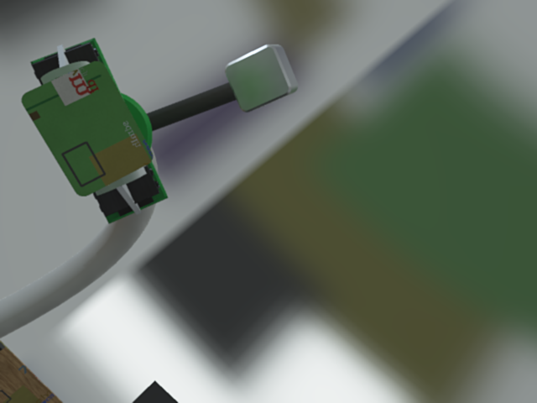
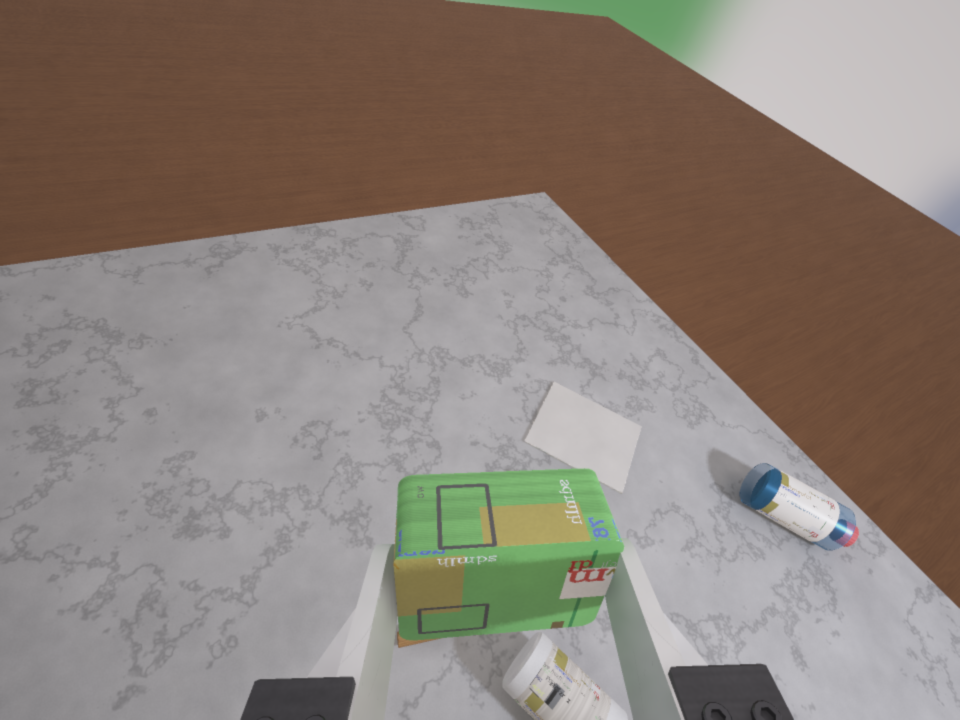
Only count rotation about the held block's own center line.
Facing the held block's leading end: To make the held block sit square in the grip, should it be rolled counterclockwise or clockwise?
clockwise
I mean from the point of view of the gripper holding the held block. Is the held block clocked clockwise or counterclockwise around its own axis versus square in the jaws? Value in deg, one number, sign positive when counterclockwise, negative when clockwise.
-4
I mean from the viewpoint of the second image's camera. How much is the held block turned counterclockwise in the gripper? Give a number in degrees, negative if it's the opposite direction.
-4
